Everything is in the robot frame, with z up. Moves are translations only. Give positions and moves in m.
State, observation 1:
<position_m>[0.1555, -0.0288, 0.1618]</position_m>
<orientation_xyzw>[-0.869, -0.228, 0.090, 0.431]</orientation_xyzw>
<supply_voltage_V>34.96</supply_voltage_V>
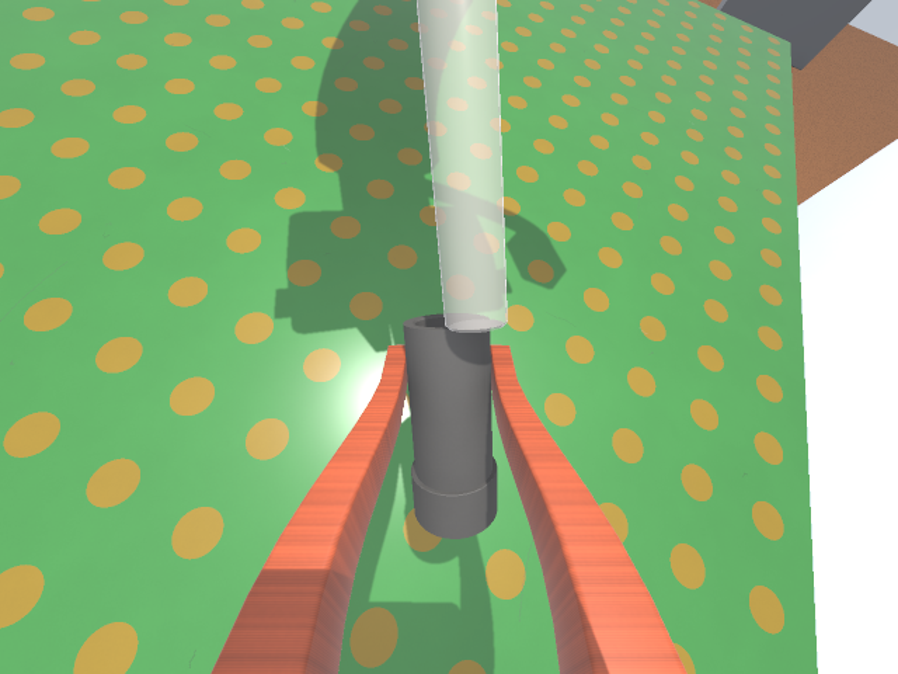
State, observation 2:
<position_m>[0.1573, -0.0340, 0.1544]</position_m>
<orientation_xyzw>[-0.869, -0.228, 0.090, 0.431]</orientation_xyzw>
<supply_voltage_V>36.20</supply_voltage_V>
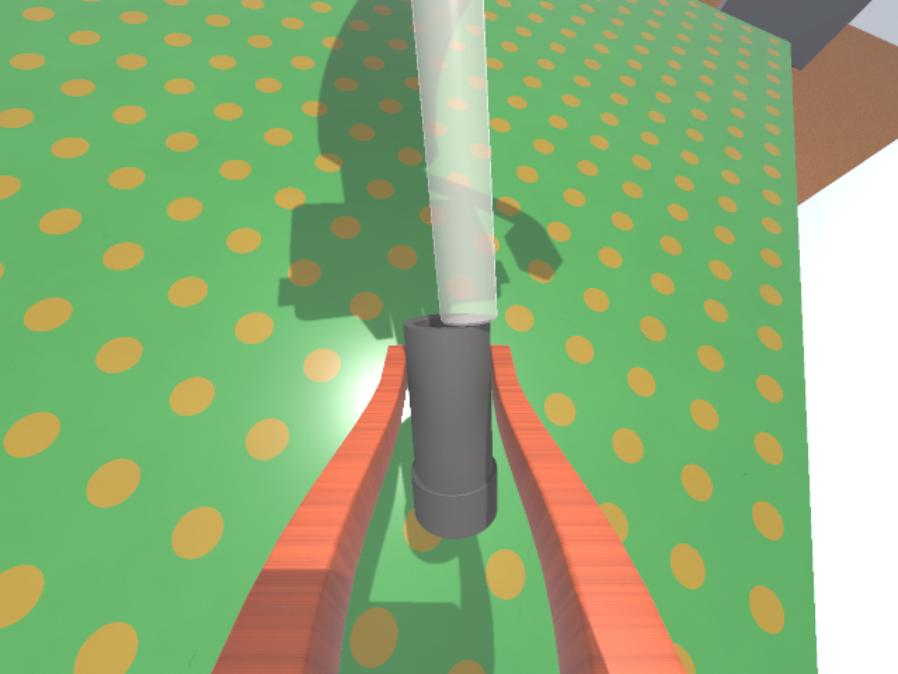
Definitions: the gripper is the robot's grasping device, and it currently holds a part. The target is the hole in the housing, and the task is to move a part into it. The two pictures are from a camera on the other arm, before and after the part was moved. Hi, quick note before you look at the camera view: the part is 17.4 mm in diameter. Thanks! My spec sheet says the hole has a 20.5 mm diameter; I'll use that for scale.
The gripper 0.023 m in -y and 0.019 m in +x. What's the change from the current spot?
[0.0190, -0.0230, 0.0000]

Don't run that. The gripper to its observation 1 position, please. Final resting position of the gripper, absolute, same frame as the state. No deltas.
[0.1555, -0.0288, 0.1618]
